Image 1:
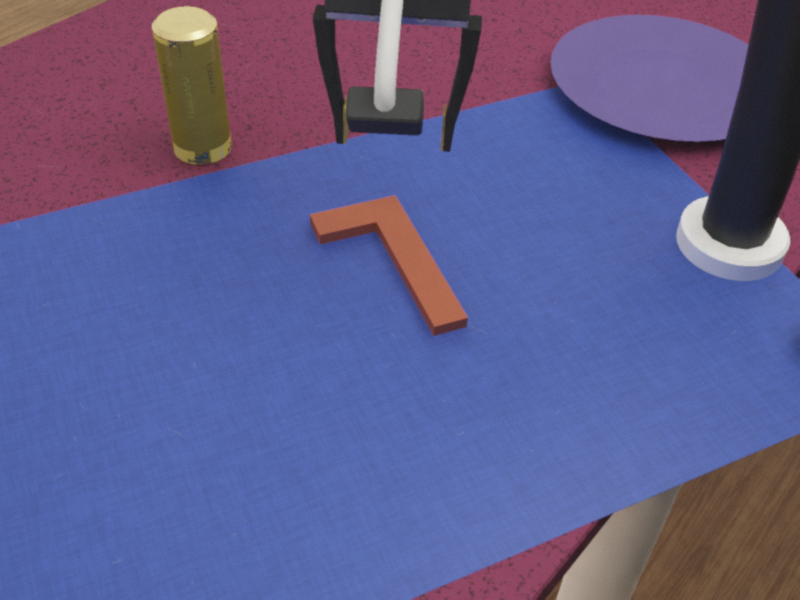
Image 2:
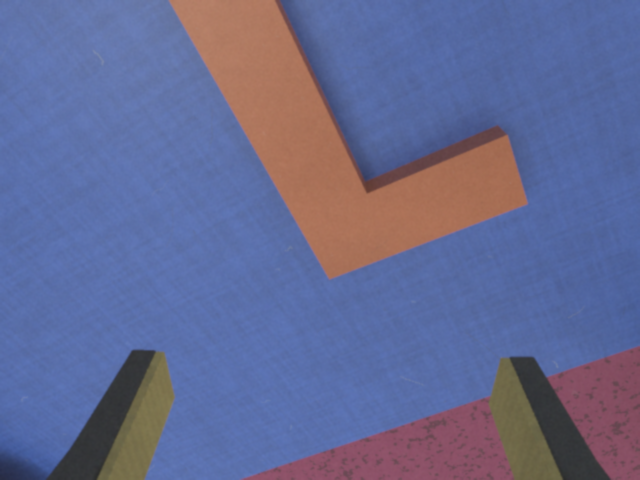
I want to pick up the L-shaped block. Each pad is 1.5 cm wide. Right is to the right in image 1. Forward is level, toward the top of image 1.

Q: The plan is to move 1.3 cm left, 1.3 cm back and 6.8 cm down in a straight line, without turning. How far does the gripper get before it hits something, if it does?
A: All the way
